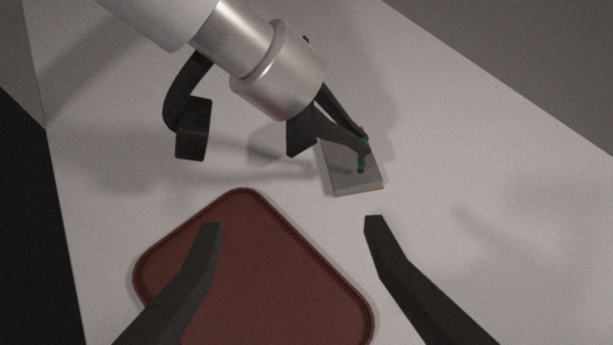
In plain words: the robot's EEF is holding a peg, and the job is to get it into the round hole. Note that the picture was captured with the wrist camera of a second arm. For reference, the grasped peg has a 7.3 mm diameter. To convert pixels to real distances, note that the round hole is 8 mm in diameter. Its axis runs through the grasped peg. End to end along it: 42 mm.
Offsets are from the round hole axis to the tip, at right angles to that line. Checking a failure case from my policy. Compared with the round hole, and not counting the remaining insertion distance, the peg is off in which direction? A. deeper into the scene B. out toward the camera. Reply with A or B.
B
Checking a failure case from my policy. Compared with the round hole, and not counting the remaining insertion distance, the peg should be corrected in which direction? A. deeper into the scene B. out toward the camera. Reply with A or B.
A
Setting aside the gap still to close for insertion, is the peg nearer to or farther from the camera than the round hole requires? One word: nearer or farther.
nearer
